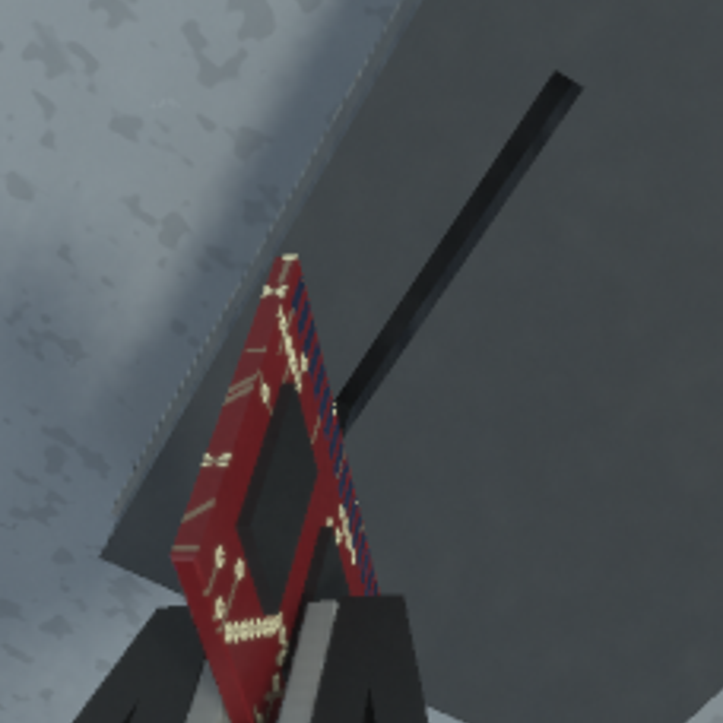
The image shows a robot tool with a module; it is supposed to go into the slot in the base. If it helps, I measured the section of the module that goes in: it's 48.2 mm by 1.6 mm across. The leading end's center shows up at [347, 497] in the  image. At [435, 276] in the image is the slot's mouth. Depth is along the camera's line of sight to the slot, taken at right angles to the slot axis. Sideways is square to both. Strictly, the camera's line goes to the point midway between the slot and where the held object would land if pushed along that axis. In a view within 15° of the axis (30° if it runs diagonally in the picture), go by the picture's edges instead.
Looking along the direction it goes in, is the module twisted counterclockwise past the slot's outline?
Yes.
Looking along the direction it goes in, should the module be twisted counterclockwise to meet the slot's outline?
No.
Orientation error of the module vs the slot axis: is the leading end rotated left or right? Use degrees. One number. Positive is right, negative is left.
-3
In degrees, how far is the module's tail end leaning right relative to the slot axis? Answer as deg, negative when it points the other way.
3
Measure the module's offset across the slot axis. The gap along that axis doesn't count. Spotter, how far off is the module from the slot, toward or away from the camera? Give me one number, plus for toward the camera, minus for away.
-4.6 mm
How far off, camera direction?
4.6 mm too far from the camera.
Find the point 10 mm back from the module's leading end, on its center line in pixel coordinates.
[325, 584]
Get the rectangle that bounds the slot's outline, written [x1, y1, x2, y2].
[313, 69, 584, 445]
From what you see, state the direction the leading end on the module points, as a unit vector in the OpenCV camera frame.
[0.03, -0.70, 0.71]
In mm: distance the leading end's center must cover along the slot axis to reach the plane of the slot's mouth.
25.8 mm
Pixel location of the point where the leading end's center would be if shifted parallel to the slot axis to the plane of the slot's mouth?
[410, 308]
